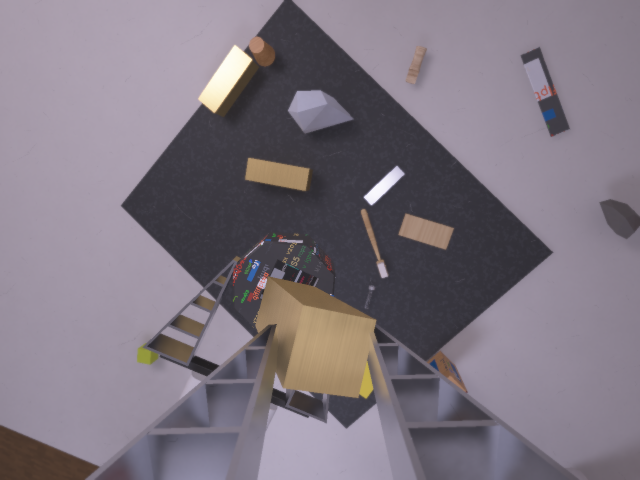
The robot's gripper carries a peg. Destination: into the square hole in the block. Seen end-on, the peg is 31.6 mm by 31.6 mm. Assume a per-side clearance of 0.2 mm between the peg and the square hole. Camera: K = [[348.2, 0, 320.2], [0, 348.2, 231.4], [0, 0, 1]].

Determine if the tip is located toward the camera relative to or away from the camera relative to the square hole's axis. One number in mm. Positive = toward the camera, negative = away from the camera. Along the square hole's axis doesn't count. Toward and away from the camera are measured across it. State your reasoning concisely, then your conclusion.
Tip at [285, 305], square hole at [289, 288]
Gap along the axis ≈ 28.2 mm
Pushed straight in, it lands at [289, 288]
Its miss has a component of 0.0 px away from the camera
Scale that way ≈ 1.31 px/mm
Offset = 0.0 / 1.31 = 0.0 mm
So: 0.0

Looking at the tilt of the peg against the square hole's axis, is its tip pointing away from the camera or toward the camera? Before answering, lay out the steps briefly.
Tip at [285, 305]
50 mm back along its center line: [305, 325]
If it were straight, that would be at [276, 348]
The difference has a component of 24.1 px toward the camera
At about 1.82 px/mm, that's 24.1 / 1.82 = 13.2 mm
Its rear end leans asin(13.2 / 50) = 15° that way, so its tip points away from the camera
So: Away

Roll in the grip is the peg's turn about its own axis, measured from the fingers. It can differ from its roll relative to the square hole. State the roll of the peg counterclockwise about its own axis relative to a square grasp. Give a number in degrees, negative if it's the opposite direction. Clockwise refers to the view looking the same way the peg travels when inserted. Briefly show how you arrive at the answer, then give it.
Across its tip, its midline runs from [279, 329] to [291, 281]
Square in the fingers, that would run from [286, 330] to [285, 280]
So it's rolled about 16° clockwise
So: -16

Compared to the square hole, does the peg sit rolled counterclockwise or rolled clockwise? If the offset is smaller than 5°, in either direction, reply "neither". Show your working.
Across its tip, its midline runs from [279, 329] to [291, 281]
Matched to the square hole, that would run from [275, 328] to [295, 282]
So it's rolled about 10° counterclockwise
So: Counterclockwise

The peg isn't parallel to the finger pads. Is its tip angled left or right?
Left

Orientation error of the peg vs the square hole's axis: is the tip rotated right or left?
Left

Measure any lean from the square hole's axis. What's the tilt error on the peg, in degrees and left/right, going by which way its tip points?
14° left

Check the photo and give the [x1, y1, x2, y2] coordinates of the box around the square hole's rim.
[259, 260, 319, 316]

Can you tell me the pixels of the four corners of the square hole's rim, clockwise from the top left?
[278, 260], [319, 279], [299, 316], [259, 298]

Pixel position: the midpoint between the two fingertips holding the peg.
[321, 338]

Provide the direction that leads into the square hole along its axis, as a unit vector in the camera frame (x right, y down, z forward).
[-0.01, -0.22, 0.98]

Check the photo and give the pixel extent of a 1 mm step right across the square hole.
1.4

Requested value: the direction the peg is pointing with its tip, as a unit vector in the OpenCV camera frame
[-0.29, 0.00, 0.96]

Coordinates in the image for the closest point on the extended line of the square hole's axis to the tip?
[285, 305]

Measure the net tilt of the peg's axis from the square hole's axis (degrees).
21°
